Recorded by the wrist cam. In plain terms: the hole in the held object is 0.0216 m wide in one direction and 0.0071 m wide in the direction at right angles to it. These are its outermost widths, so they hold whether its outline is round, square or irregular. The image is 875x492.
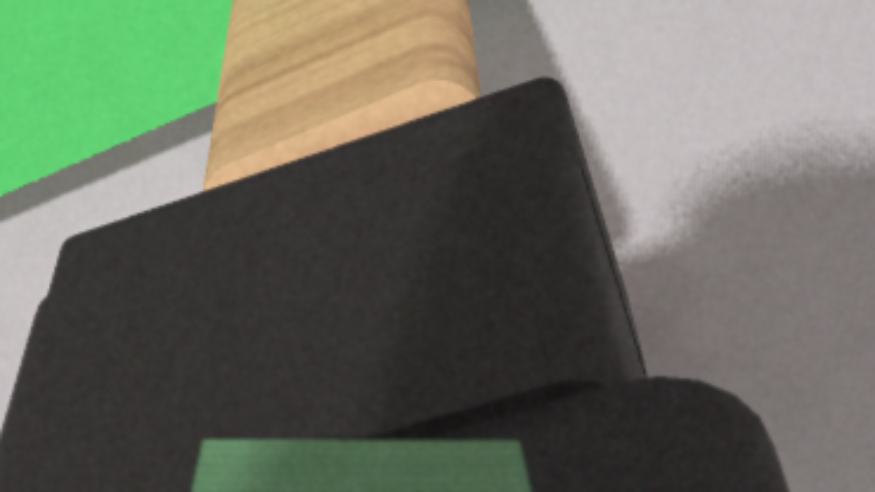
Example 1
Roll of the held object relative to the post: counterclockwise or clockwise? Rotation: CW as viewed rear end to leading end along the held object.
Clockwise
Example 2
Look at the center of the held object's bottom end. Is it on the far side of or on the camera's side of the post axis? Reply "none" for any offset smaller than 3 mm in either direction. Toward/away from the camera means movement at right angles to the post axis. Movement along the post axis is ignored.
none
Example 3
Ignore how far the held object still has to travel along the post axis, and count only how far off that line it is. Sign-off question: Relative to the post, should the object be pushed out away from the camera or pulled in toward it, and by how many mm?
Out away from the camera, 1.4 mm
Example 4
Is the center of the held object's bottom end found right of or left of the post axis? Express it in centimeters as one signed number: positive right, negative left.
+0.06
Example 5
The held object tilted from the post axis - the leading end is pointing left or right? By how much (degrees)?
0 degrees
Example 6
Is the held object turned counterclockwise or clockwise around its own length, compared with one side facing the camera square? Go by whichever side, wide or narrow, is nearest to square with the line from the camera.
Counterclockwise
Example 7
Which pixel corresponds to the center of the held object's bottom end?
(348, 277)
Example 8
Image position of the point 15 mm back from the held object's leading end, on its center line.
(346, 420)
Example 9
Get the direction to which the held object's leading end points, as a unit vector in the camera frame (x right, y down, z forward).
[0.00, -0.63, 0.78]
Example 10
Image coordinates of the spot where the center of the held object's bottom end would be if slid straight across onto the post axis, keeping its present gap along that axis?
(338, 296)
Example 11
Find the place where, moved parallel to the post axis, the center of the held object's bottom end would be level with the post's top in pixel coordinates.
(349, 159)
